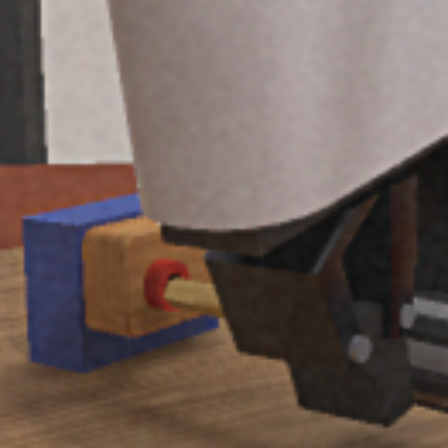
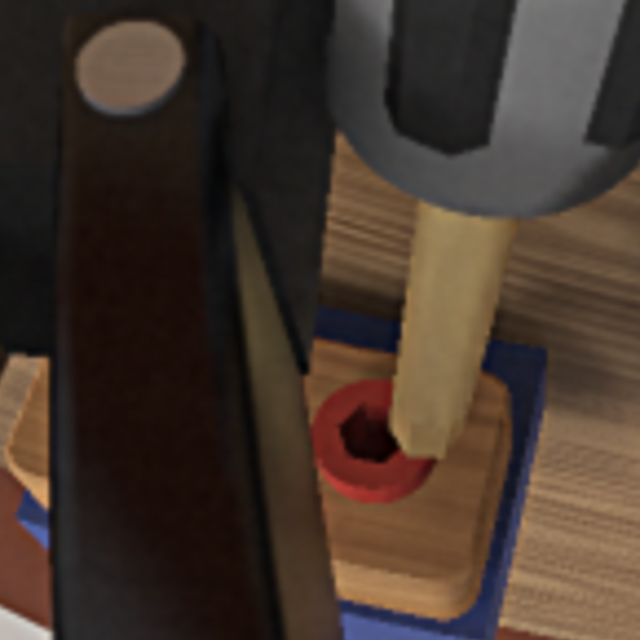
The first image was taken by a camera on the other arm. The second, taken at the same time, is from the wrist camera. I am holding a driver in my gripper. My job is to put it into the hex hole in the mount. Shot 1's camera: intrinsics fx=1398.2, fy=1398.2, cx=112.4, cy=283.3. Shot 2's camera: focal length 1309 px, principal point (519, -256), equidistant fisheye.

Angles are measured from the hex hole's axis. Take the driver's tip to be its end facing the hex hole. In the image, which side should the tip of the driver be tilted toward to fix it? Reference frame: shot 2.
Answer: Right
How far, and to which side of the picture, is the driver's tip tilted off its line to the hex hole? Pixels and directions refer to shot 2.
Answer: 7° to the left
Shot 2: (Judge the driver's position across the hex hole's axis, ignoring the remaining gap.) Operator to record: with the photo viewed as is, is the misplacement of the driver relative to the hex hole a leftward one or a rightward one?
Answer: Rightward
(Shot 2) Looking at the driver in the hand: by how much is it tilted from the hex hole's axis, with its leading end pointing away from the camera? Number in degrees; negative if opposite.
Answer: 3
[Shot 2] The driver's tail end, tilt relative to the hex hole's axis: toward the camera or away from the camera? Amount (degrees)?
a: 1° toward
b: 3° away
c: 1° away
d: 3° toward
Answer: d
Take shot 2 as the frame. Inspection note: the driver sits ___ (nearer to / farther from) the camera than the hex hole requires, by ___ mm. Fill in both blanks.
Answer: Nearer to, 3 mm
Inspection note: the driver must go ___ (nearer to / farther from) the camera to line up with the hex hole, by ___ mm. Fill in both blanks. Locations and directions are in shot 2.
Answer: Farther from, 3 mm
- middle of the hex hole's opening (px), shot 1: (174, 286)
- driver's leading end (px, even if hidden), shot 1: (173, 292)
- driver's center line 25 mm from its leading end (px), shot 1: (251, 309)
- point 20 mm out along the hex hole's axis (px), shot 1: (242, 296)
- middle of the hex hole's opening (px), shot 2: (372, 433)
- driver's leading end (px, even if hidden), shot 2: (425, 430)
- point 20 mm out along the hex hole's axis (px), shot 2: (351, 348)
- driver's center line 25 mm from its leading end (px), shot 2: (447, 322)
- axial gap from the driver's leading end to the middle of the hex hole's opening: 4 mm
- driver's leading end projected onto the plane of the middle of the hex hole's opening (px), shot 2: (428, 446)
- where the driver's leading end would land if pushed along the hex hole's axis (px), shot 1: (158, 289)
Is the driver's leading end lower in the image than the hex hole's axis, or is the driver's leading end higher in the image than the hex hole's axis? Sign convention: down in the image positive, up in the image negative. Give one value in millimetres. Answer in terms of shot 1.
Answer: 1
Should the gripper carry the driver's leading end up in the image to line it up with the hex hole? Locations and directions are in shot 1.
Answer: yes
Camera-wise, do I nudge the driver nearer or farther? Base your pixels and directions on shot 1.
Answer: farther
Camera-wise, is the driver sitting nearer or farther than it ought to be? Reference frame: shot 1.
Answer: nearer
